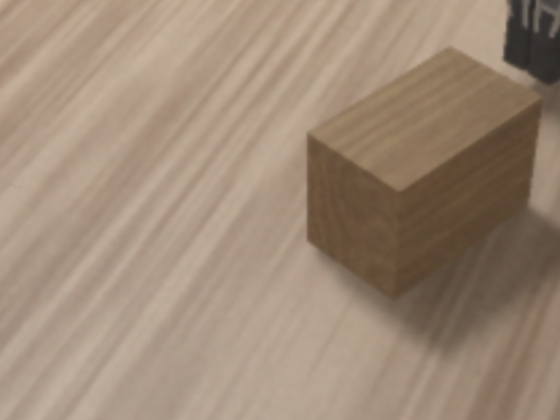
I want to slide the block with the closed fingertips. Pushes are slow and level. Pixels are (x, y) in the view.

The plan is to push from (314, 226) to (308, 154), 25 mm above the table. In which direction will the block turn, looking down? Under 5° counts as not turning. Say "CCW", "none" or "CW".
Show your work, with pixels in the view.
In the view, it goes mostly up.
The center of mass is at (422, 170). Projected to the push's height, it's at (424, 152).
The push's line passes left of the center of mass.
Pushing up, left of the center of mass, turns it clockwise.
Answer: CW
